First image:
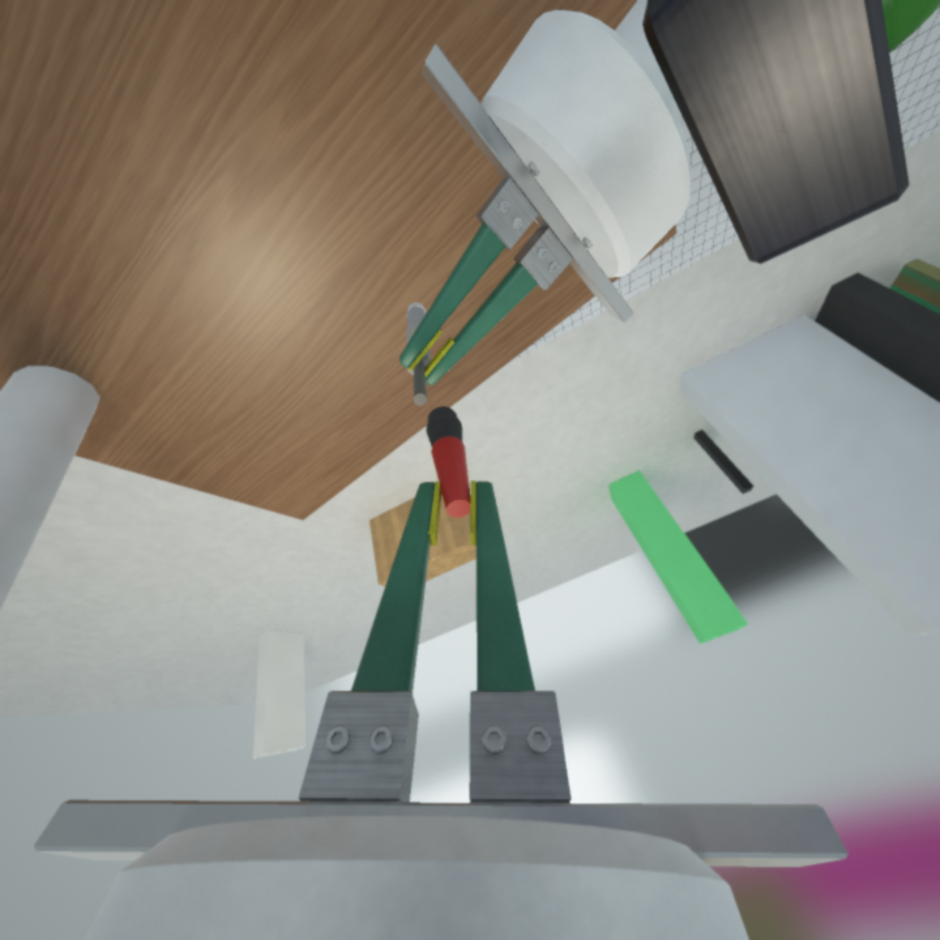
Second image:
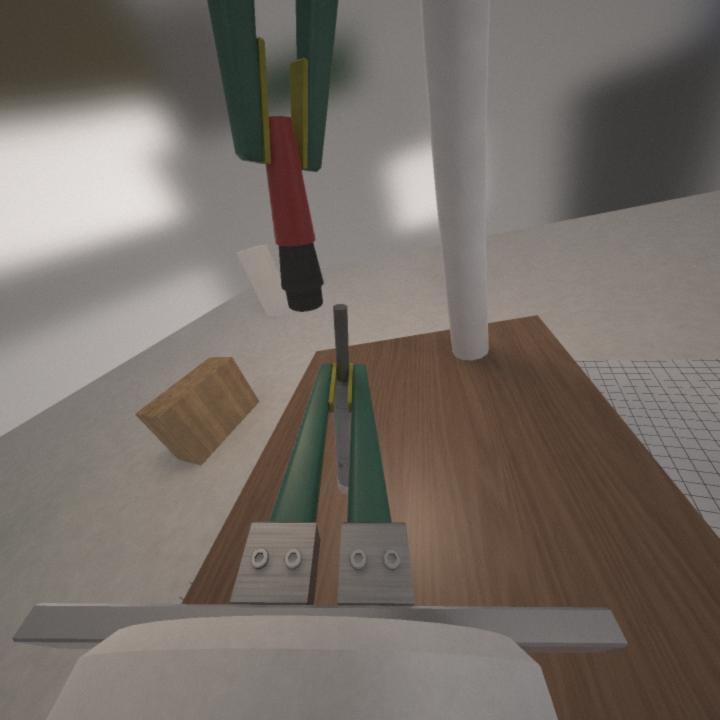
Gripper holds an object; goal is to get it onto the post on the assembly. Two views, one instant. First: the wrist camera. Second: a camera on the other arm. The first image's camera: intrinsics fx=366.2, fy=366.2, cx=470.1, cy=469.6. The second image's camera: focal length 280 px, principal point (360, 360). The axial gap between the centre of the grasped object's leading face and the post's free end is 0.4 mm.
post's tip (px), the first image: (420, 399)
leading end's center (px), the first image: (442, 419)
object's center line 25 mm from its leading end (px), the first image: (448, 453)
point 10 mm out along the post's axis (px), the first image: (420, 411)
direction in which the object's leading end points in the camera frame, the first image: [-0.16, -0.64, 0.75]
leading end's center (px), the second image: (306, 304)
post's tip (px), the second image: (340, 307)
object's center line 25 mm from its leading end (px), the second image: (294, 236)
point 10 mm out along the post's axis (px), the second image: (339, 281)
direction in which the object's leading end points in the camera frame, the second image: [0.04, 0.81, 0.59]
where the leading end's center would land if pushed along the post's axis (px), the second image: (306, 305)
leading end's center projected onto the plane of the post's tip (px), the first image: (442, 418)
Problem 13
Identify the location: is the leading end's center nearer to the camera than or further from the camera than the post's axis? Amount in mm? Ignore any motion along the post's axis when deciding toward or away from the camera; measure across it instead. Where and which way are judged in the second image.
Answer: 3.4 mm further
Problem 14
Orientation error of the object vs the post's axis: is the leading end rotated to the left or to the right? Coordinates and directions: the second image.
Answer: right
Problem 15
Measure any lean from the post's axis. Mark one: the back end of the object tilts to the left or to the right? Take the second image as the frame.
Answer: left
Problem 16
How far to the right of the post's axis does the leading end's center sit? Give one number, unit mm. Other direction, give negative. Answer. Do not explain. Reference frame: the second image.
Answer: -13.1
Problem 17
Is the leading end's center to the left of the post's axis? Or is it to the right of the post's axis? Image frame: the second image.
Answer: left
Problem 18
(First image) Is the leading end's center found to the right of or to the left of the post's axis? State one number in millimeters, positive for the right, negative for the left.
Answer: 8.8
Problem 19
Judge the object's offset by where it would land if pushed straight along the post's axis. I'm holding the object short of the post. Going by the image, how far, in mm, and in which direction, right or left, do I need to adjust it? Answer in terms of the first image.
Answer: 8.8 mm, left
